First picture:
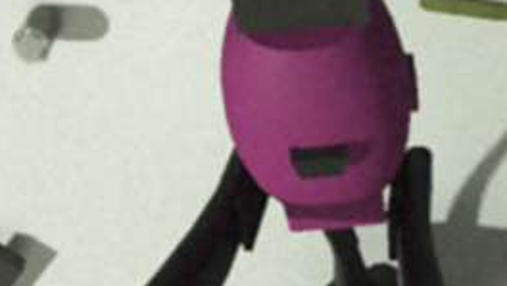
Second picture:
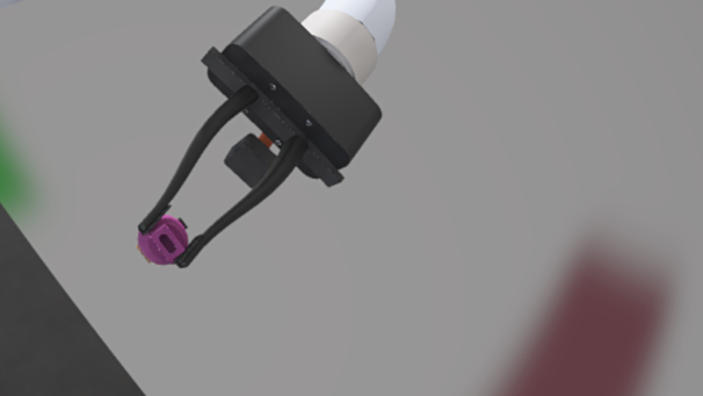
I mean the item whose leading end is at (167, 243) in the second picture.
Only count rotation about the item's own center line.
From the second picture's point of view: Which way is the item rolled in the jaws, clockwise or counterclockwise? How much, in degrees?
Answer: 10 degrees clockwise
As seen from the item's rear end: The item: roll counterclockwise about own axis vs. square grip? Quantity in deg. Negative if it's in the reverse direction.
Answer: 10
